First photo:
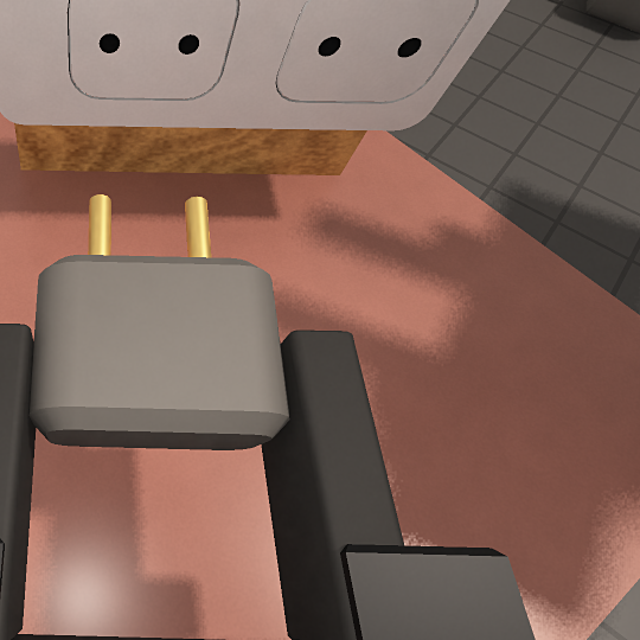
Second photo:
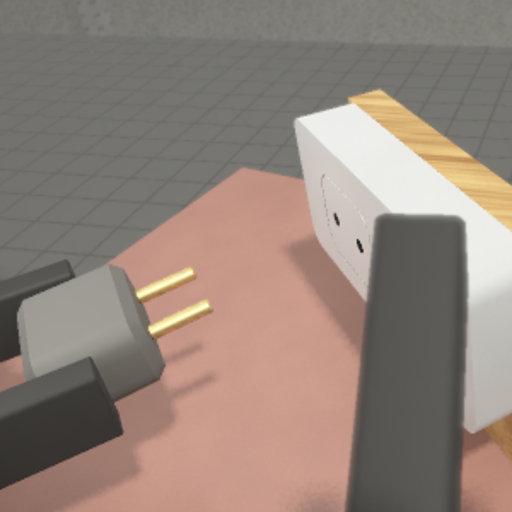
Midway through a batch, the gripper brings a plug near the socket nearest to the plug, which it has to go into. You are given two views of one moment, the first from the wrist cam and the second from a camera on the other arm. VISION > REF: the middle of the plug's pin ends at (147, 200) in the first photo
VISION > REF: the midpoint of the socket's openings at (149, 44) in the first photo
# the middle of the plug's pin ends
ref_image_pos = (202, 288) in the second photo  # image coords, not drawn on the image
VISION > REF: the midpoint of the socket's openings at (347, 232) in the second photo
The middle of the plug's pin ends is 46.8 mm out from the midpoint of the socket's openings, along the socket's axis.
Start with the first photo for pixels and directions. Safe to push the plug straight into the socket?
Not yet. Tilt the plug's back end 7° towards the camera, pivoting on its tip. Shift the plug 2.3 mm right and 2.6 mm towards the camera. Then guide it straight in.
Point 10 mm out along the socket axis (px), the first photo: (150, 70)
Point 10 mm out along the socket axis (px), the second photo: (318, 242)
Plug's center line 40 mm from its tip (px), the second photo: (62, 352)
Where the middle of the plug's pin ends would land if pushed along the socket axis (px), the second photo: (346, 237)
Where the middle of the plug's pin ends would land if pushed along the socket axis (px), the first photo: (140, 55)
